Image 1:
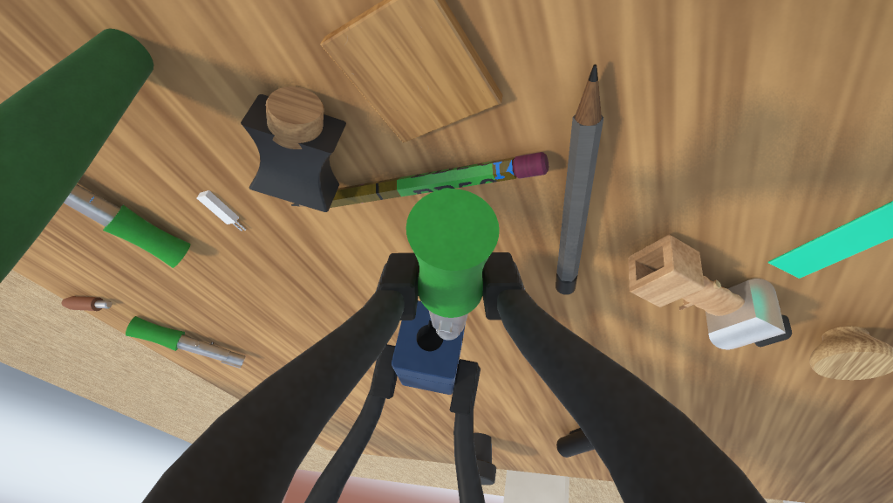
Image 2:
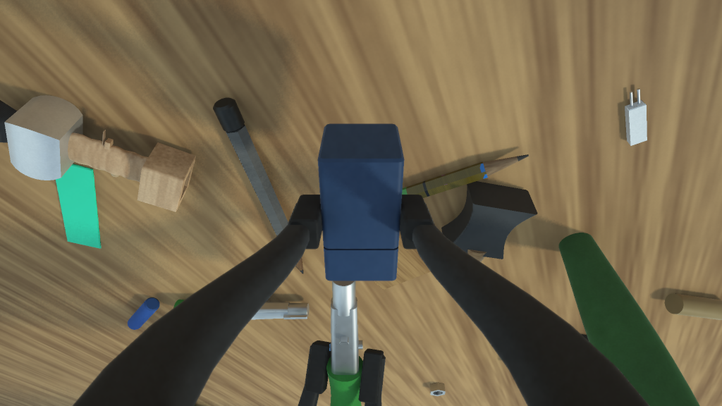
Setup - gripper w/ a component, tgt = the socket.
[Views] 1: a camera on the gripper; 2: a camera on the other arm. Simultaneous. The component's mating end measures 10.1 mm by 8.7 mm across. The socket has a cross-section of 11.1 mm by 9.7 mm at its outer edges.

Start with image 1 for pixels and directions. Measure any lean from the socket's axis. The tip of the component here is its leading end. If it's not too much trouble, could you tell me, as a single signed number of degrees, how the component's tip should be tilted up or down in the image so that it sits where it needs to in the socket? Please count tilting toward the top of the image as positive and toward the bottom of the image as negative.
-3°
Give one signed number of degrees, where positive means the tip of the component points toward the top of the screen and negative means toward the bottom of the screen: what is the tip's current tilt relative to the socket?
3
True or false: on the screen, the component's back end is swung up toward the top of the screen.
False
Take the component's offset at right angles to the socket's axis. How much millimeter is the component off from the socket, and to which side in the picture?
6.5 mm to the right
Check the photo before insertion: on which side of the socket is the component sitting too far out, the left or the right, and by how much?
The right, 6.5 mm
